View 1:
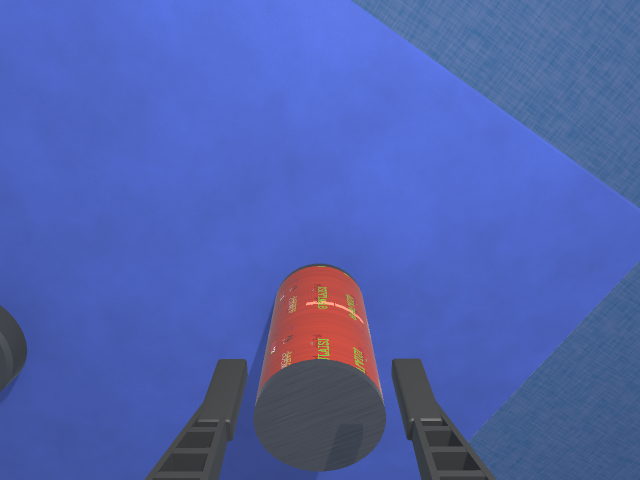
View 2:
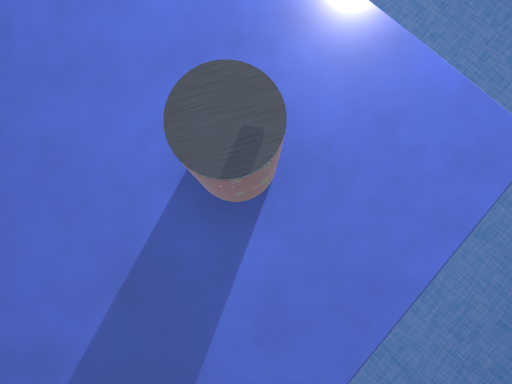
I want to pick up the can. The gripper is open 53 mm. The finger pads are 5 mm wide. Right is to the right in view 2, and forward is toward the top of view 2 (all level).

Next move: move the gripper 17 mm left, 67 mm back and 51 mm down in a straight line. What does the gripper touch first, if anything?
The can
